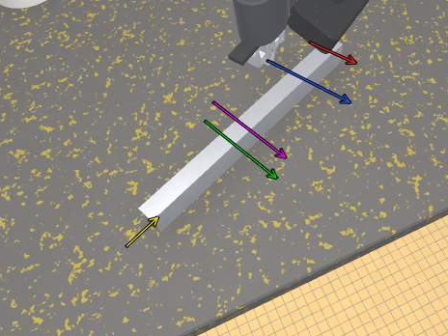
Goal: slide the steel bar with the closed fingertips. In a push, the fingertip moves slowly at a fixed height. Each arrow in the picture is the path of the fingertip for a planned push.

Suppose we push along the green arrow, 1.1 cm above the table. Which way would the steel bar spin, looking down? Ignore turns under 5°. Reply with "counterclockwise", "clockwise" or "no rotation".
counterclockwise

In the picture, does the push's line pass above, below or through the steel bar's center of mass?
Below it

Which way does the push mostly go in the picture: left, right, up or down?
right

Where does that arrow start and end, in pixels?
From [205, 121] to [276, 177]
